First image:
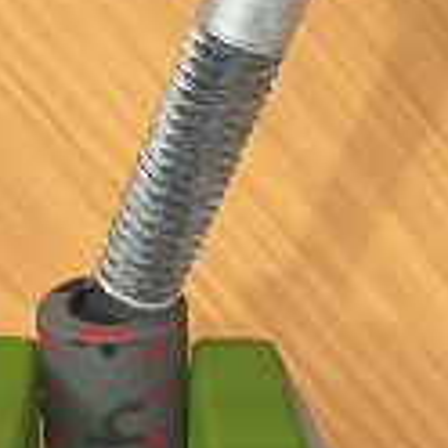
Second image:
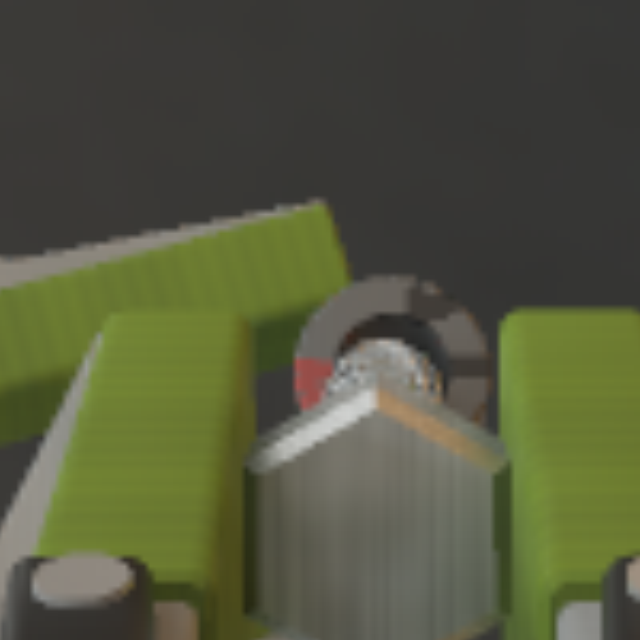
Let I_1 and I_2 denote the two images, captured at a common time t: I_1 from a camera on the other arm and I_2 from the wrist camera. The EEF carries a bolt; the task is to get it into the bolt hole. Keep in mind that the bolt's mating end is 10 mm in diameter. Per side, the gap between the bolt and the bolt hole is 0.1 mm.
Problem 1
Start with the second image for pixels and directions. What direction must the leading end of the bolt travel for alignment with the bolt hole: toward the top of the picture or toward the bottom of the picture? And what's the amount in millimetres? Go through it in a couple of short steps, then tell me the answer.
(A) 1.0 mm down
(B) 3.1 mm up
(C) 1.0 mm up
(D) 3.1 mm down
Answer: Leading end at (382, 395), bolt hole at (392, 369)
Gap along the axis ≈ 3.0 mm
Pushed straight in, it lands at (382, 404)
Its miss has a component of 34.6 px toward the bottom of the picture
Scale that way ≈ 11.32 px/mm
Offset = 34.6 / 11.32 = 3.1 mm
Final answer: B
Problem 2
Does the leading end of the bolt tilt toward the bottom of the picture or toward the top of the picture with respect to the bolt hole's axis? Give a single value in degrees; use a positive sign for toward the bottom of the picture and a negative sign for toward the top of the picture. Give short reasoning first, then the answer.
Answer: Leading end at (382, 395)
50 mm back along its center line: (378, 508)
If it were straight, that would be at (384, 208)
The difference has a component of 286.0 px toward the bottom of the picture
At about 15.38 px/mm, that's 286.0 / 15.38 = 18.6 mm
Its back end leans asin(18.6 / 50) = 22° that way, so its leading end points toward the top of the picture
Final answer: -22
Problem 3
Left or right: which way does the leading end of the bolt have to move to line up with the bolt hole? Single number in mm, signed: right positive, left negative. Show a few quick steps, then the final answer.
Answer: Leading end at (382, 395), bolt hole at (392, 369)
Gap along the axis ≈ 3.0 mm
Pushed straight in, it lands at (382, 404)
Its miss has a component of 9.5 px left
Scale that way ≈ 11.62 px/mm
Offset = 9.5 / 11.62 = 0.8 mm
Final answer: 0.8
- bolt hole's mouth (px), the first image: (111, 303)
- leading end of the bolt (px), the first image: (135, 284)
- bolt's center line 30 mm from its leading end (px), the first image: (239, 36)
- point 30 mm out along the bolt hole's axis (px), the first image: (102, 36)
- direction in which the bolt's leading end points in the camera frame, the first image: [-0.31, 0.80, 0.52]
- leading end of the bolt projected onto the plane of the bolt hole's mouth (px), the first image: (136, 309)
